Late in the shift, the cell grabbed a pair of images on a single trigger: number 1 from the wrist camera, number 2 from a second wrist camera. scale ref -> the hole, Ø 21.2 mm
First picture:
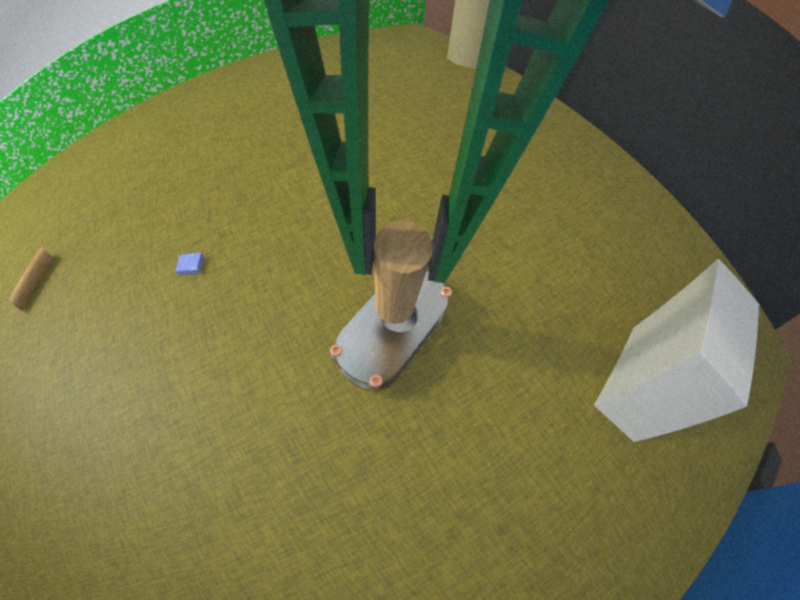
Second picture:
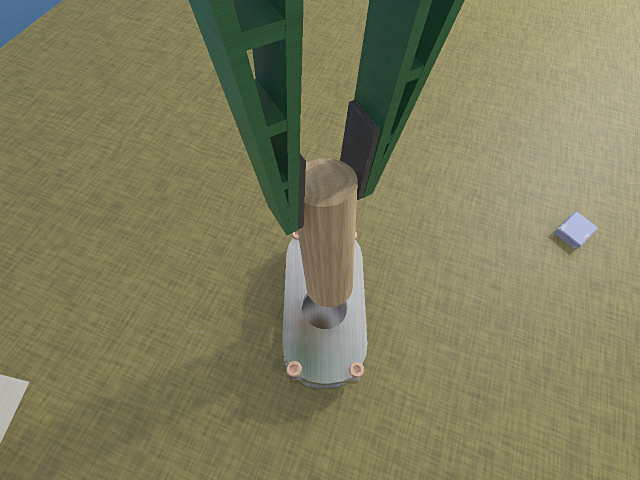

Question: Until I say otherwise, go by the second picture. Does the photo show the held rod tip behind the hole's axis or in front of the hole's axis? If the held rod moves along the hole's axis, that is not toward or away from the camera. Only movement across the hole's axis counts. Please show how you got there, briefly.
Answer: The second picture: tip at (329, 286), hole at (324, 306)
The first picture: tip at (394, 304), hole at (399, 314)
Let g be the gap along the axis, d the offset away from the second picture's camera, and s the offset to the right in the second picture
s ≈ 0.3 mm
In the second picture it looks 9.0 mm out along the axis: 0.33 g + 0.94 d = 9.0
In the first picture it looks 4.6 mm out along the axis: 0.44 g - 0.67 d + 0.59 s = 4.6
Solving: g = 16.1 mm, d = 3.9 mm
=> behind

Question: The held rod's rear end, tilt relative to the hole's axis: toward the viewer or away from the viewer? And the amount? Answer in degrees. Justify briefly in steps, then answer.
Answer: If it were straight, the held rod would be seen about 22° from end-on
It's seen about 29° from end-on
Its rear end leans 29 - 22 = 7° away from the viewer, so its tip points toward the viewer
=> 7° away

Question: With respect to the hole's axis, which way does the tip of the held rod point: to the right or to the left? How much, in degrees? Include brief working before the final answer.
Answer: Tip at (329, 286)
50 mm back along its center line: (325, 211)
If it were straight, that would be at (341, 227)
The difference has a component of 19.3 px to the left
At about 3.09 px/mm, that's 19.3 / 3.09 = 6.2 mm
Its rear end leans asin(6.2 / 50) = 7° that way, so its tip points to the right
=> 7° right

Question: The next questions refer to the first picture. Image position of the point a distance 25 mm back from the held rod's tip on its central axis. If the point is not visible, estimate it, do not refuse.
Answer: (397, 287)

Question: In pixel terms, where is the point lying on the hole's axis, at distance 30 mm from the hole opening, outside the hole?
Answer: (402, 286)

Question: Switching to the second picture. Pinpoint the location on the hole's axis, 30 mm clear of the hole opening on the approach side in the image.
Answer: (329, 282)

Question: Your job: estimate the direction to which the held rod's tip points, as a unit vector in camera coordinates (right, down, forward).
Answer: [0.05, 0.59, 0.81]

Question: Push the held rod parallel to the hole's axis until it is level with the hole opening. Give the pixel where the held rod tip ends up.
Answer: (326, 298)

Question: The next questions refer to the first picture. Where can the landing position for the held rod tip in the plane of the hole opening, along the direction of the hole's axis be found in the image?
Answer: (393, 318)

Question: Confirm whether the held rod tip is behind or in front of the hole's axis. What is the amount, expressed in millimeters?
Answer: 2.8 mm in front

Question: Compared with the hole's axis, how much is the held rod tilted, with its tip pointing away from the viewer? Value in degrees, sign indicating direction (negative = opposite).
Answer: 9

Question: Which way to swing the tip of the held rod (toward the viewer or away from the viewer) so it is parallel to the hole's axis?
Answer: toward
